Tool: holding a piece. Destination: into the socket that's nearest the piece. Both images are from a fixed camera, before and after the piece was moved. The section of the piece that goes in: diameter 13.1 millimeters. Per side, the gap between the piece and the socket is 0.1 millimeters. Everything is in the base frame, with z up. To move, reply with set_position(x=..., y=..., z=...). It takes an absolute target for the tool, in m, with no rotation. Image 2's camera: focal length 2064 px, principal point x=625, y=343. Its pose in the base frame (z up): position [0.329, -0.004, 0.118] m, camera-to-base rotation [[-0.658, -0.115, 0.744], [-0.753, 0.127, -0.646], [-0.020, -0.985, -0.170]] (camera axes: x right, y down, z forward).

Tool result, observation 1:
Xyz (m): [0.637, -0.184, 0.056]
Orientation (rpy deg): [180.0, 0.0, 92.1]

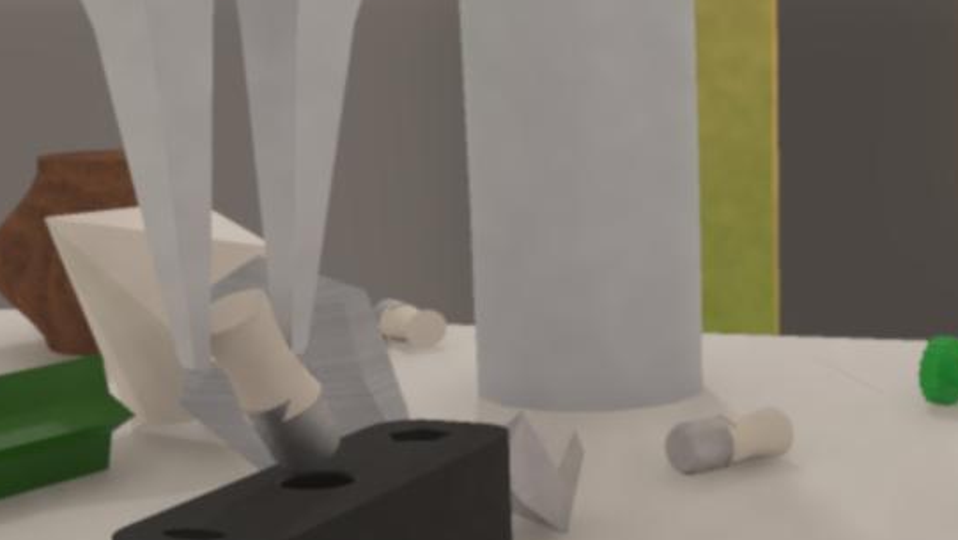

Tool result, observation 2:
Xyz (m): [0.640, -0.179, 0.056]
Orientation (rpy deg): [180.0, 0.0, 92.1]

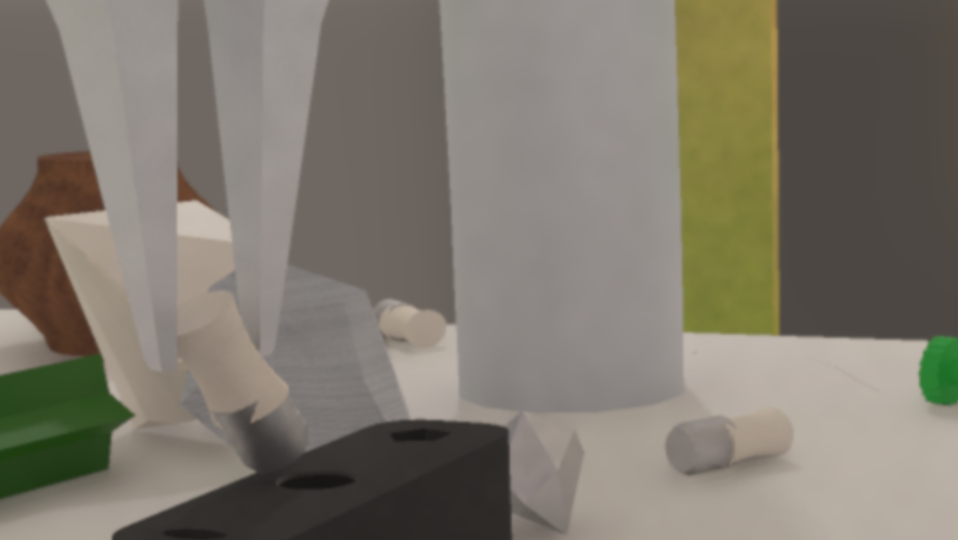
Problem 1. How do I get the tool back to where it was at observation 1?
set_position(x=0.637, y=-0.184, z=0.056)
